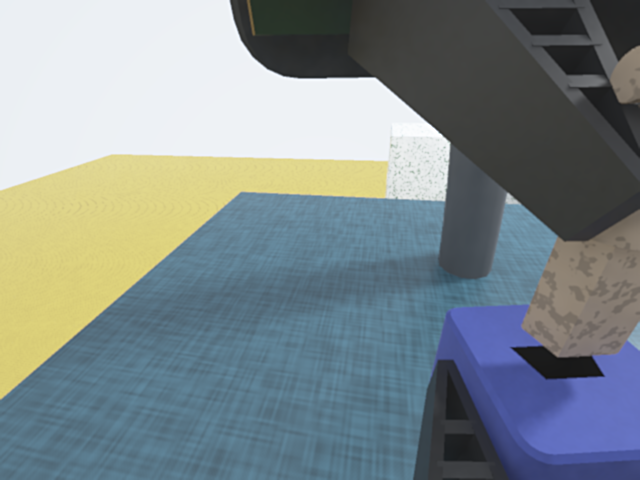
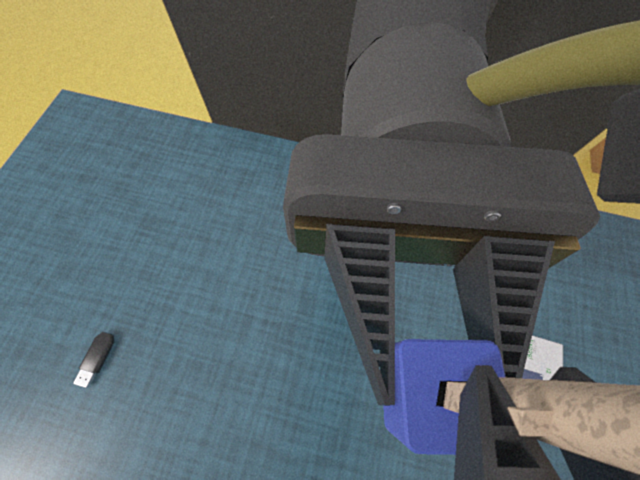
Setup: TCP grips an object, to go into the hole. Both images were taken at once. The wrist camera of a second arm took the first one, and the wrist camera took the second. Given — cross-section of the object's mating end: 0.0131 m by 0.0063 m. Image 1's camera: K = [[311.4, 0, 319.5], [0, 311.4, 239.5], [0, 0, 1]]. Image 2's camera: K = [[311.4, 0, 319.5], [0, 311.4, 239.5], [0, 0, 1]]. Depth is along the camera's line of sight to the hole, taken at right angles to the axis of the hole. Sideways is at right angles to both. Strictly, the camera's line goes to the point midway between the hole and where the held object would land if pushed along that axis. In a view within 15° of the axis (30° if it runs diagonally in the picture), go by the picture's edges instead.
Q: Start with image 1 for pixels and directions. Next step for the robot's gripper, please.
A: It's lined up and straight, so slide it straight in.
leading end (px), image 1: [571, 340]
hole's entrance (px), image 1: [560, 360]
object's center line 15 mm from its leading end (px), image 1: [613, 262]
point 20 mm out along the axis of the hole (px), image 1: [614, 260]
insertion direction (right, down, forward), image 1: [0.01, 0.87, 0.49]
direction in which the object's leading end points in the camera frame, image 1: [0.01, 0.87, 0.49]
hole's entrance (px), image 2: [458, 393]
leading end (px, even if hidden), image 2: [465, 395]
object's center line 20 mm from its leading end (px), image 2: [508, 403]
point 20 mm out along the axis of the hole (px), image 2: [496, 401]
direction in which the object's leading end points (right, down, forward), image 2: [-0.01, 0.38, 0.93]
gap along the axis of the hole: 4.7 mm
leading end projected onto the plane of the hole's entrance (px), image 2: [458, 393]
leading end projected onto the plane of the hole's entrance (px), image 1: [560, 361]
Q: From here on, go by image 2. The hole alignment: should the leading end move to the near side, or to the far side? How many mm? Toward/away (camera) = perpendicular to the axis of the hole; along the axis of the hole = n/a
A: 0.0 mm
